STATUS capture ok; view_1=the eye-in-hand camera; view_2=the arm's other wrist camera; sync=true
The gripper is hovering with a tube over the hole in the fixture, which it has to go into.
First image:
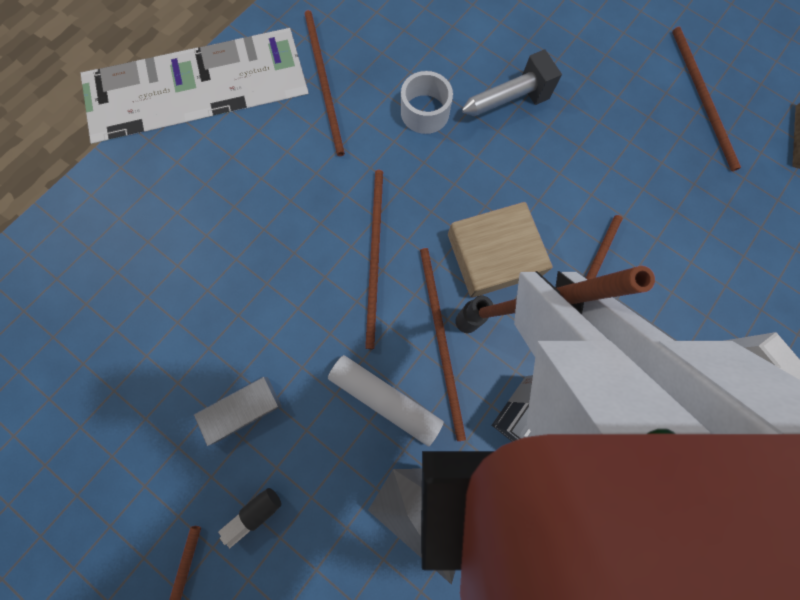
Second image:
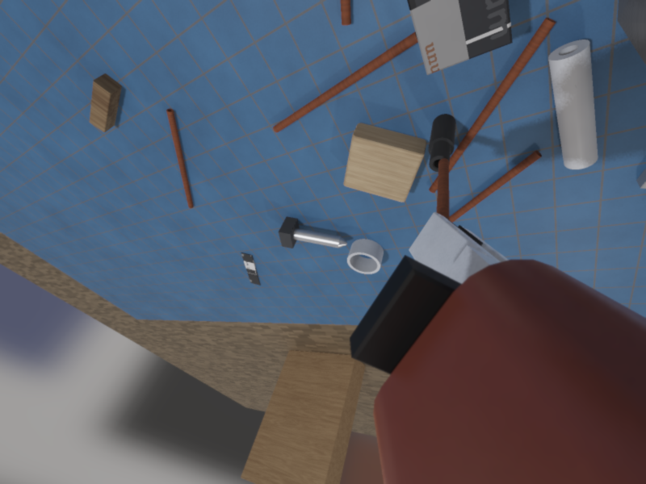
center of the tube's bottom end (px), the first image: [484, 312]
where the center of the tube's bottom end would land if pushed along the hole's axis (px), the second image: [444, 159]

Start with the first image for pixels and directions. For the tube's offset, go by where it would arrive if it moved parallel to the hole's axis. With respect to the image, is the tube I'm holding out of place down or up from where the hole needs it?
down

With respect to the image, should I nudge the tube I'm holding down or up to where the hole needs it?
up
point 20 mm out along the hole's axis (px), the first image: [490, 297]
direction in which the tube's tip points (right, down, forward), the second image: [0.27, -0.64, 0.72]
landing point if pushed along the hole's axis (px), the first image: [482, 314]
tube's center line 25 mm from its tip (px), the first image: [498, 309]

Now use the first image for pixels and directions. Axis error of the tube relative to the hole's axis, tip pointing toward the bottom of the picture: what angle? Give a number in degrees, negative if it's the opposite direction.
-8

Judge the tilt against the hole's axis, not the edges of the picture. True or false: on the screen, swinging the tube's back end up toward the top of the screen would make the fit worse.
False
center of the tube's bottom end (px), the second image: [443, 162]
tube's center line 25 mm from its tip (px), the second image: [443, 183]

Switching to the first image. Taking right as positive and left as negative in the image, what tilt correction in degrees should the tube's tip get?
3°

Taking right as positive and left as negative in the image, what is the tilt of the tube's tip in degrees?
-3°
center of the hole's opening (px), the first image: [482, 305]
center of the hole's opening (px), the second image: [439, 164]
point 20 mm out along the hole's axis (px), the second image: [436, 183]

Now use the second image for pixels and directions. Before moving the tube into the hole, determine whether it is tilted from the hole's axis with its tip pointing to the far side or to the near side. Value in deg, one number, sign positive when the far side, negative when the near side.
8
